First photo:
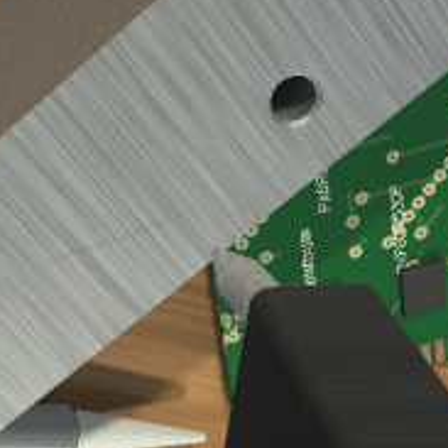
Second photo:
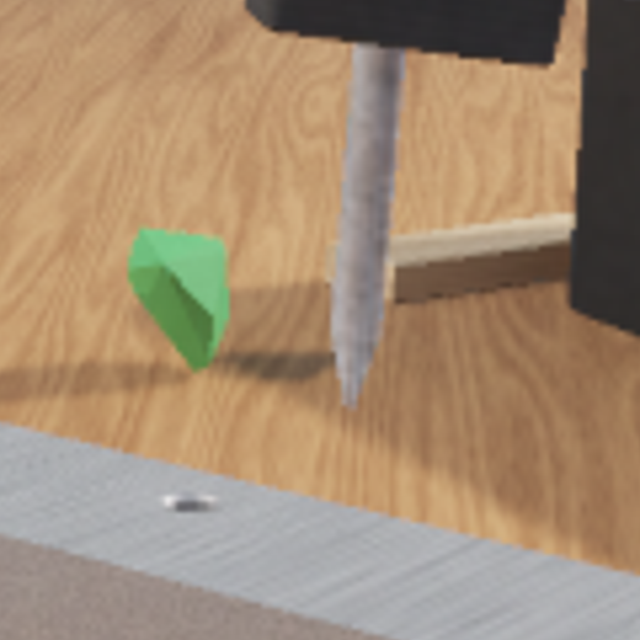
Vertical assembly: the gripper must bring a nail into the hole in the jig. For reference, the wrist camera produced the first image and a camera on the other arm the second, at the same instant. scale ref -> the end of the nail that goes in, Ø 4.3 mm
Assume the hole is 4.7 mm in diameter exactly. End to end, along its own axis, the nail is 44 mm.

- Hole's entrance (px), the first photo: (295, 99)
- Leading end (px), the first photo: (214, 250)
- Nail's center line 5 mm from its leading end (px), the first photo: (234, 272)
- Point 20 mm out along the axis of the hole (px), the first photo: (393, 159)
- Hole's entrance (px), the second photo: (192, 502)
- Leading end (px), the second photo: (349, 407)
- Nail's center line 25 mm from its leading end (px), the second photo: (374, 110)
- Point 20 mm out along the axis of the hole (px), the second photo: (196, 280)
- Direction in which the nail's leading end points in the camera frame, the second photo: [-0.09, 0.94, 0.33]
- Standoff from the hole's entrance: 11.4 mm
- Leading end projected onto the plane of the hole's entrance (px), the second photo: (344, 536)
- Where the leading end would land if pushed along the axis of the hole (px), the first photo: (175, 210)
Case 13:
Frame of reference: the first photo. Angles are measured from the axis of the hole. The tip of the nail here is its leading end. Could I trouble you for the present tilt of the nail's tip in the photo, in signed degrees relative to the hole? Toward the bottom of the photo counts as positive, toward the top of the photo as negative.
-3°
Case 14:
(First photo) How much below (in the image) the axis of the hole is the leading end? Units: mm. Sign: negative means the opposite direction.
11.3
